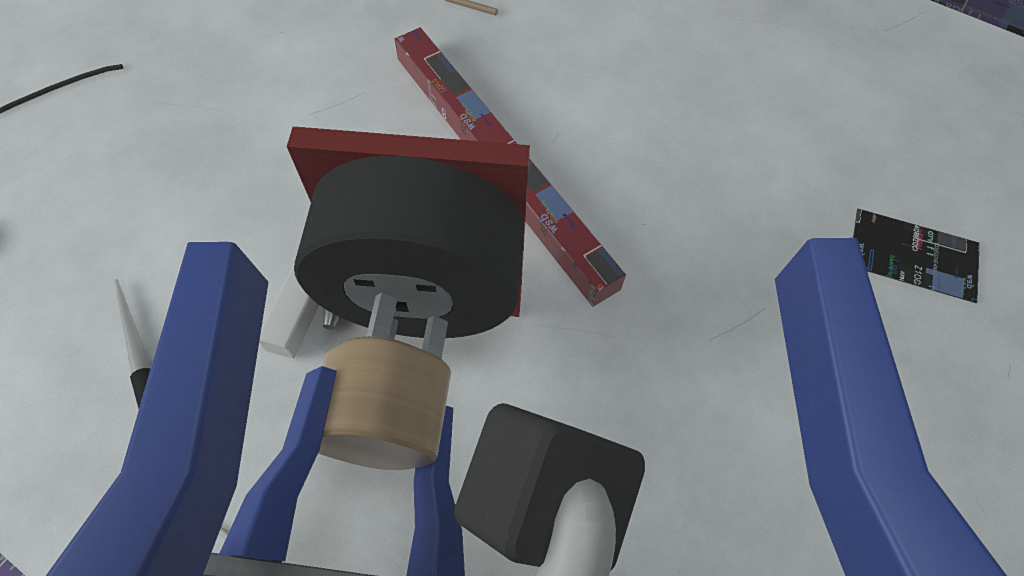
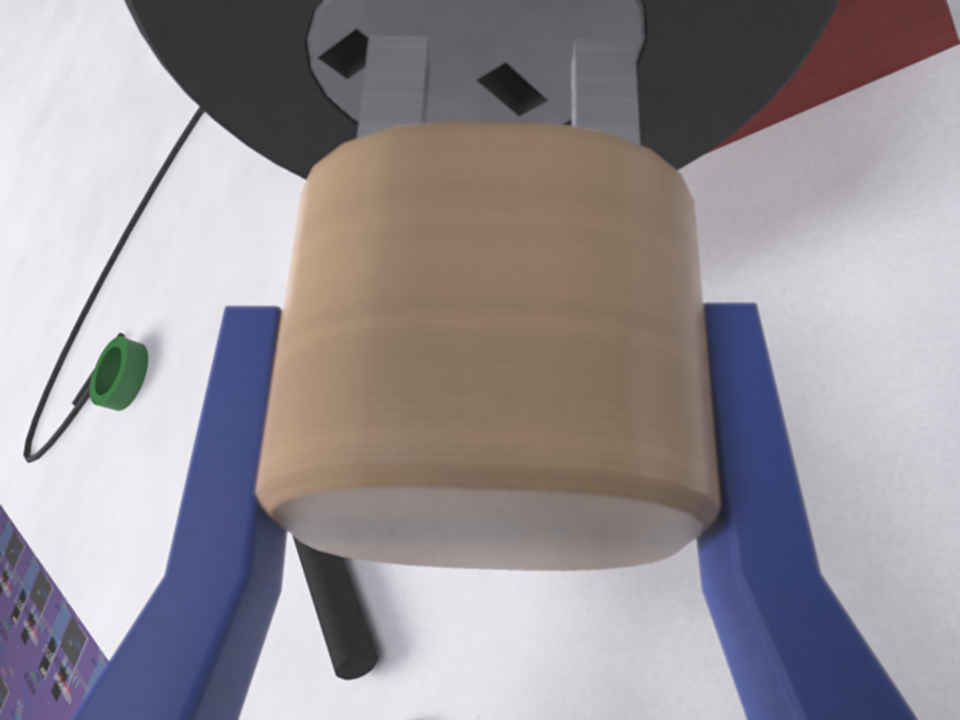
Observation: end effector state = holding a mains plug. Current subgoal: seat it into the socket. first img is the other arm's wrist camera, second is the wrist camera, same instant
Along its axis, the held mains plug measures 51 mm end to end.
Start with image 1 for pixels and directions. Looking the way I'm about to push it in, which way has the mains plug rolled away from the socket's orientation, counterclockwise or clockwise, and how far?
Clockwise, 39°.
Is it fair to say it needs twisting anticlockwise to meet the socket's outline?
Yes
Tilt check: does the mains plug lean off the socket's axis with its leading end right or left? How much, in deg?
2° right
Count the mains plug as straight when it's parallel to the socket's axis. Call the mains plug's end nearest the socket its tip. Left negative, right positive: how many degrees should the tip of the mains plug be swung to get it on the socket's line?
-2°
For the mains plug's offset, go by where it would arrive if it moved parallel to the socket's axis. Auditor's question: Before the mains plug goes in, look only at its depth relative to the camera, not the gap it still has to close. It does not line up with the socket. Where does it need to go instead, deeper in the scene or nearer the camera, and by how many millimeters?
Nearer the camera, 4.4 mm
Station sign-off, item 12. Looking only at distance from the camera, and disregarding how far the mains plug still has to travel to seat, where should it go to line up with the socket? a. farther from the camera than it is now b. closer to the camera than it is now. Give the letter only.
b
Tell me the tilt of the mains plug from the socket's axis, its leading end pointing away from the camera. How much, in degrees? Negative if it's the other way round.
1
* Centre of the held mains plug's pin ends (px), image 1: (399, 315)
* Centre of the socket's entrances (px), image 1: (398, 297)
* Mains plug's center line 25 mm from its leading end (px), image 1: (385, 378)
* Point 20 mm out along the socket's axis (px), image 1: (389, 348)
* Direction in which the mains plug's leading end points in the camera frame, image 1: [0.11, -0.87, 0.48]
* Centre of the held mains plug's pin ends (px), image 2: (500, 107)
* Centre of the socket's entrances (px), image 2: (474, 56)
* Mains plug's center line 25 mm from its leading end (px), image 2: (494, 291)
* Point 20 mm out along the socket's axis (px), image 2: (472, 197)
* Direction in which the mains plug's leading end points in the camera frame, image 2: [0.04, -0.92, 0.39]
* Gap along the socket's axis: 4.9 mm
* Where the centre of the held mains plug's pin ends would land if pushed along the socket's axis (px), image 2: (500, 76)
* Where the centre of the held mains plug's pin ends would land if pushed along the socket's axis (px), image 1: (401, 303)
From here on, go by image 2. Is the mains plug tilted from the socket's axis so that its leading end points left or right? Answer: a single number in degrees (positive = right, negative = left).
2
